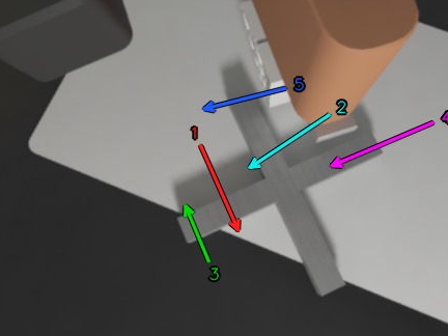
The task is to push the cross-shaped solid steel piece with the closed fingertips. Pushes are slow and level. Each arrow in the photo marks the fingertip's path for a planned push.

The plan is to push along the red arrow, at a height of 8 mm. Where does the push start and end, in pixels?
From [200, 146] to [238, 229]

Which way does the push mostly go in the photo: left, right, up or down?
down

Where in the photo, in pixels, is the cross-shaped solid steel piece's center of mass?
[281, 186]

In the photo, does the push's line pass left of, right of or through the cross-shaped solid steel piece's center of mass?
Left of it

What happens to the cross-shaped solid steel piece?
It slides, and turns counterclockwise by about 20° (seen from above).
